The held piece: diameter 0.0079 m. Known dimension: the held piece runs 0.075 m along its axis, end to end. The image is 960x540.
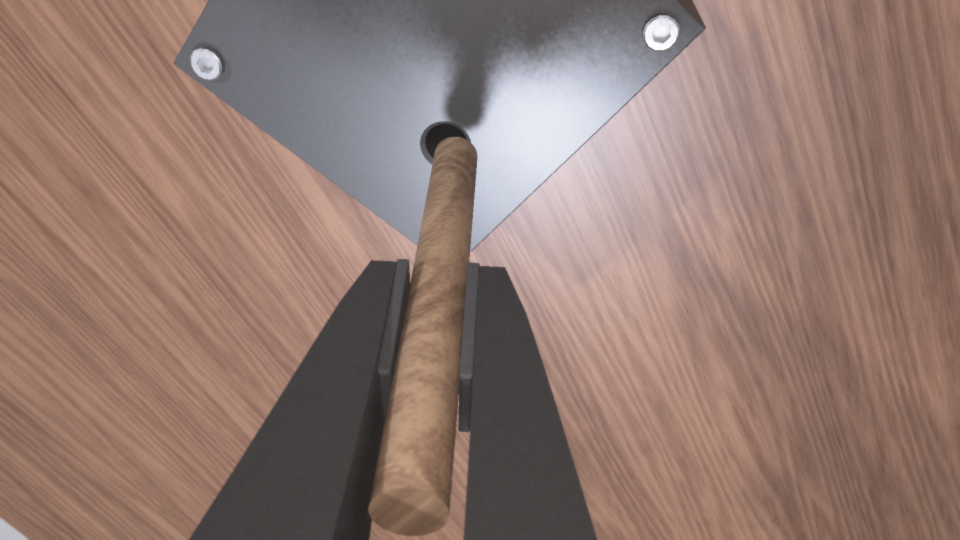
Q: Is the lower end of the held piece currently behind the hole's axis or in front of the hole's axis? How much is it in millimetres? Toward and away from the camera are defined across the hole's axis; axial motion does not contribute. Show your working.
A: Tip at (456, 156), hole at (445, 145)
Gap along the axis ≈ 10.7 mm
Pushed straight in, it lands at (464, 132)
Its miss has a component of 18.9 px toward the viewer
Scale that way ≈ 4.61 px/mm
Offset = 18.9 / 4.61 = 4.1 mm
Answer: In front, 4.1 mm
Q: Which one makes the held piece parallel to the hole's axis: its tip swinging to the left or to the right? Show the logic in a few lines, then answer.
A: Tip at (456, 156)
50 mm back along its center line: (431, 341)
If it were straight, that would be at (396, 331)
The difference has a component of 36.2 px to the right
At about 7.95 px/mm, that's 36.2 / 7.95 = 4.6 mm
Its back end leans asin(4.6 / 50) = 5° that way, so its tip points to the left
Answer: Right
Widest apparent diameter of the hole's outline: 44 px
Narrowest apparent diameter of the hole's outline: 39 px
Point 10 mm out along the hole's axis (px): (437, 168)
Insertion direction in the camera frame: [0.12, -0.57, 0.81]
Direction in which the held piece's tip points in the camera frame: [0.03, -0.60, 0.80]
